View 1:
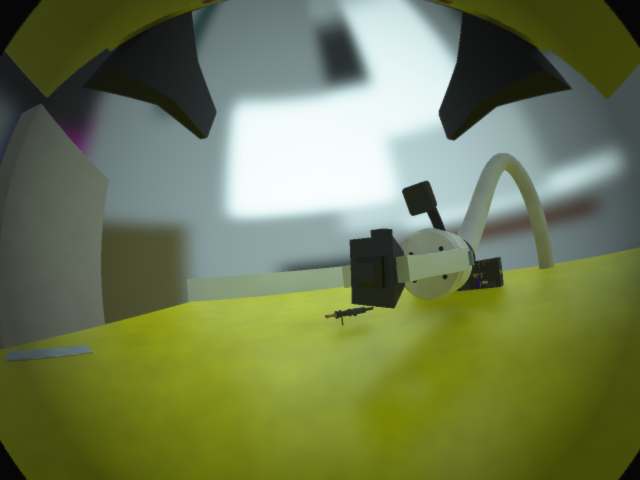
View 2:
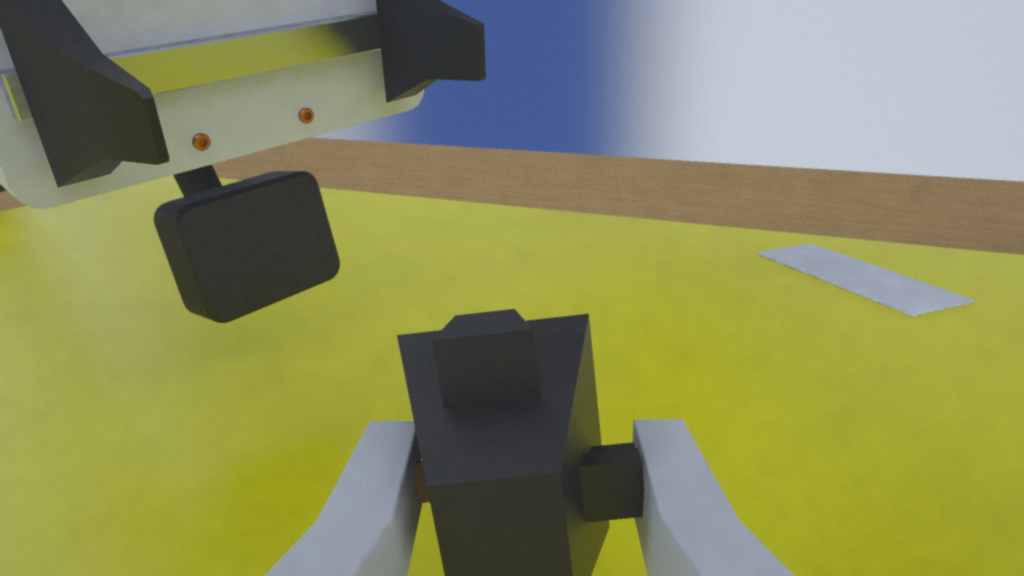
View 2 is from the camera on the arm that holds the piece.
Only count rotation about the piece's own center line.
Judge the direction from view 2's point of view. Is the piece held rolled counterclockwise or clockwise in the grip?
Counterclockwise
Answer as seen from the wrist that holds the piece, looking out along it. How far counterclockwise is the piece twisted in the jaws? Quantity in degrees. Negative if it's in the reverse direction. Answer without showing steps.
6
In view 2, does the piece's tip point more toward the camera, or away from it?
Away
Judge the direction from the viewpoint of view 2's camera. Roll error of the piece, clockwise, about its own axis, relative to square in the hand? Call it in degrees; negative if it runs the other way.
-6
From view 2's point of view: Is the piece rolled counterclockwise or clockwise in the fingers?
Counterclockwise
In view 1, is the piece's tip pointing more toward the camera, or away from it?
Toward
